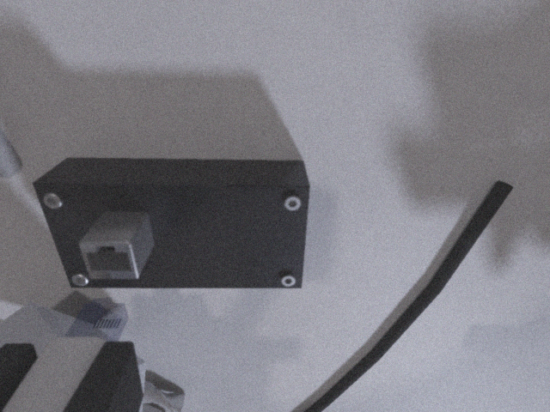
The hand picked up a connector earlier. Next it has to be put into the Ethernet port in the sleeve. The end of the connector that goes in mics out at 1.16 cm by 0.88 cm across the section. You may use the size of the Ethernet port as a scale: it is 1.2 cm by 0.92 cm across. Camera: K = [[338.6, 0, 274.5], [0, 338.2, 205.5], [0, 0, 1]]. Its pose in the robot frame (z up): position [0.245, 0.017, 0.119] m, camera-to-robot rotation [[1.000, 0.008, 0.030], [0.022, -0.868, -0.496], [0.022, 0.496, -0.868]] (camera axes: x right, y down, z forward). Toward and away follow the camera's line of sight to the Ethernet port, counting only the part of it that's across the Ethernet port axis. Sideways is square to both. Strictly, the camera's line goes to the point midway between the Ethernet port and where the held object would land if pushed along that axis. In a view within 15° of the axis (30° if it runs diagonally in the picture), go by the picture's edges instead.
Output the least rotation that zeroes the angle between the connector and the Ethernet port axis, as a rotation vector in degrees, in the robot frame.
[0, 0, 0]
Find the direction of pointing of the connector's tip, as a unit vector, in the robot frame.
[0.00, 0.00, -1.00]
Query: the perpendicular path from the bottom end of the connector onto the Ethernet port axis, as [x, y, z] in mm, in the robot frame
[1.9, 15.0, 0.0]
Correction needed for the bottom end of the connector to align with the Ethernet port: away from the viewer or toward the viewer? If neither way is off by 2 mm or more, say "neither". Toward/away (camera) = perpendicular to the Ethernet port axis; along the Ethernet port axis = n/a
Toward
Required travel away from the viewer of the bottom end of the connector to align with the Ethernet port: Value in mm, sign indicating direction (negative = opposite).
-13.6
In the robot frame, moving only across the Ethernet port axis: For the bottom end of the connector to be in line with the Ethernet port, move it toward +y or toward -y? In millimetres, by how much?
+y, 15.0 mm
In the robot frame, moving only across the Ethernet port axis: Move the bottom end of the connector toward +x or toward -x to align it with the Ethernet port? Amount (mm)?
+x, 1.9 mm
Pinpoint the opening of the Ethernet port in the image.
[109, 261]
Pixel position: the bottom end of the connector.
[107, 310]
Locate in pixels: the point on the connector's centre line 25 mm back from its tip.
[65, 389]
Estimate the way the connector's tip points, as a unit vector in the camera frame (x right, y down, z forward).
[-0.02, -0.50, 0.87]
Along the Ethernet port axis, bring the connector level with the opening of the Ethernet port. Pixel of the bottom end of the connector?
[113, 298]
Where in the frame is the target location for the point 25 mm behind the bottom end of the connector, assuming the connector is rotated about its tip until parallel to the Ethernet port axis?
[65, 389]
